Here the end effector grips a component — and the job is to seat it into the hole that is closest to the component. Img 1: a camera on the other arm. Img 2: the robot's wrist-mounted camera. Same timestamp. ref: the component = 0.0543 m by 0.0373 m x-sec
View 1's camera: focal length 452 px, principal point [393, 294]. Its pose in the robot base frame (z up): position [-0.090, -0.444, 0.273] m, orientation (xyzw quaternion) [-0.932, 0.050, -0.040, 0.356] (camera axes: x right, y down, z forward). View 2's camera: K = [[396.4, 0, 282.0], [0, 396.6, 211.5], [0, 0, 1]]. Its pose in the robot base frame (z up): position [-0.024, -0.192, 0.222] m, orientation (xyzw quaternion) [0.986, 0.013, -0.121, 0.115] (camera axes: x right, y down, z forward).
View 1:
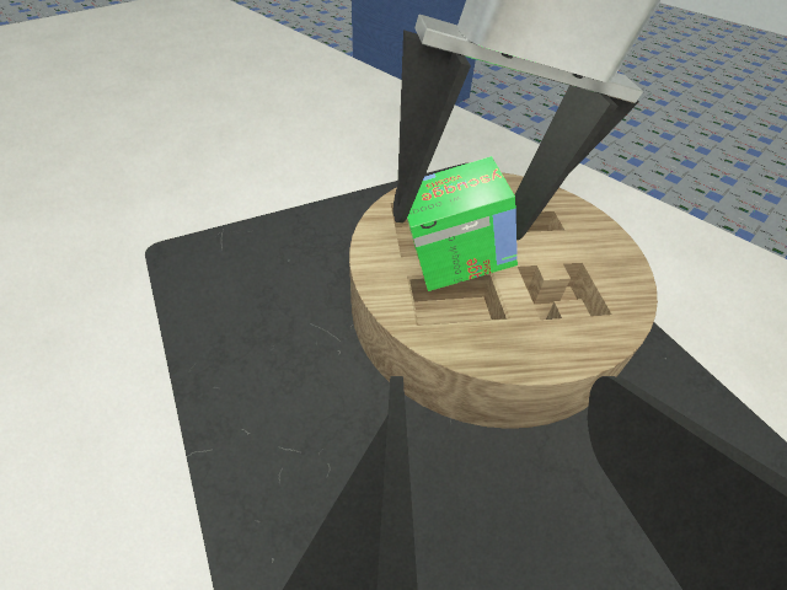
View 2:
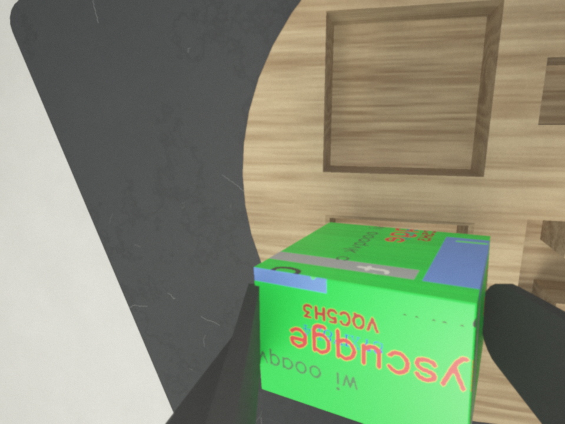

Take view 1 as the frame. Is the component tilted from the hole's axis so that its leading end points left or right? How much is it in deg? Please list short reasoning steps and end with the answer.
Leading end at [463, 257]
50 mm back along its center line: [453, 193]
If it were straight, that would be at [478, 189]
The difference has a component of 23.3 px left
At about 1.88 px/mm, that's 23.3 / 1.88 = 12.4 mm
Its tail end leans asin(12.4 / 50) = 14° that way, so its leading end points right
So: 14° right

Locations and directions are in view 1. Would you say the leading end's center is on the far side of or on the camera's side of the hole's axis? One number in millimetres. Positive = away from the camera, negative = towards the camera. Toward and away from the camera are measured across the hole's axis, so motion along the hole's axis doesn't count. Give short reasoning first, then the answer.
View 1: leading end at [463, 257], hole at [456, 296]
View 2: leading end at [401, 278], hole at [393, 267]
Let g be the gap along the axis, d the offset away from view 1's camera, and s the offset to the right in view 1
s ≈ -0.8 mm
In view 1 it looks 24.7 mm out along the axis: 0.68 g + 0.73 d = 24.7
In view 2 it looks 4.2 mm out along the axis: 0.35 g - 0.83 d + 0.44 s = 4.2
Solving: g = 29.1 mm, d = 6.8 mm
So: 6.8

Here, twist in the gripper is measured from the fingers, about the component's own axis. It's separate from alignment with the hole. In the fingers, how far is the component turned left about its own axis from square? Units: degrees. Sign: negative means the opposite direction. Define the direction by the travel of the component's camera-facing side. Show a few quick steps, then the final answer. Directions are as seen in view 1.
Across its leading end, its midline runs from [421, 269] to [506, 244]
Square in the fingers, that would run from [421, 267] to [507, 246]
So it's rolled about 3° right
So: -3

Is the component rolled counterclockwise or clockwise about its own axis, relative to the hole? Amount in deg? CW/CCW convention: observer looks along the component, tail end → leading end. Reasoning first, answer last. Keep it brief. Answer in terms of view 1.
Across its leading end, its midline runs from [421, 269] to [506, 244]
Matched to the hole, that would run from [421, 268] to [507, 246]
So it's rolled about 3° counterclockwise
So: 3° counterclockwise

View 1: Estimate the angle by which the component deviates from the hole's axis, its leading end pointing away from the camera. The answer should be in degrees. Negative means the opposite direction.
7

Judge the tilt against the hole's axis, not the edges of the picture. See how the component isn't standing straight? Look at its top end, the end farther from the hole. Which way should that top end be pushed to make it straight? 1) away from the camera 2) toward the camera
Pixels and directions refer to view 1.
1

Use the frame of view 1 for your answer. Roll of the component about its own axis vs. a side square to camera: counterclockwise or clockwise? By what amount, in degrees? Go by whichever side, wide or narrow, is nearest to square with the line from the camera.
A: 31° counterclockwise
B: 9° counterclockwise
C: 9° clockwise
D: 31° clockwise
B
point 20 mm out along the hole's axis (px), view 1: [461, 275]
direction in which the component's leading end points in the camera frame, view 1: [0.23, 0.62, 0.75]
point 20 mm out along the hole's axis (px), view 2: [394, 285]
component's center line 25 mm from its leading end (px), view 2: [381, 307]
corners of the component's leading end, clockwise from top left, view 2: [329, 222], [490, 235], [483, 343], [331, 312]
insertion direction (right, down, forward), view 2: [0.24, -0.22, 0.94]
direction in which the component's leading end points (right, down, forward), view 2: [0.50, -0.21, 0.84]
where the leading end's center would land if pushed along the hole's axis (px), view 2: [398, 252]
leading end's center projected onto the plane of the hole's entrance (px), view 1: [457, 289]
